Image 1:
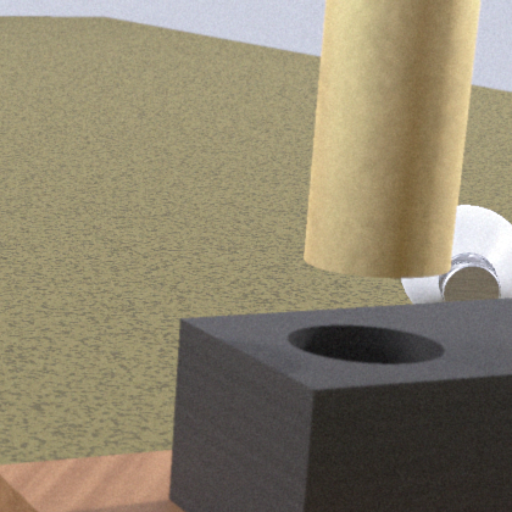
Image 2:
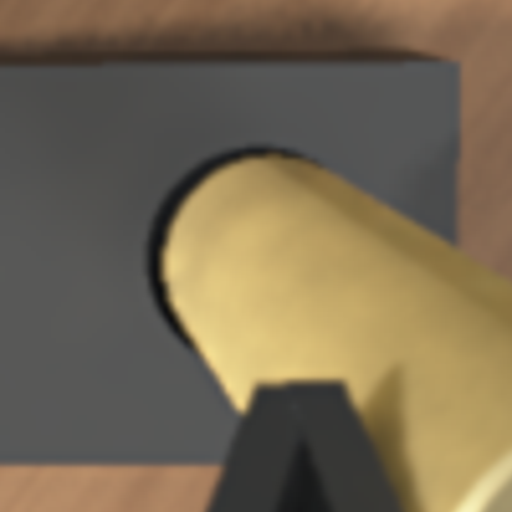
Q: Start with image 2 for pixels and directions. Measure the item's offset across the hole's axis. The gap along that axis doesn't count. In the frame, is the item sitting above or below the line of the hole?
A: Above
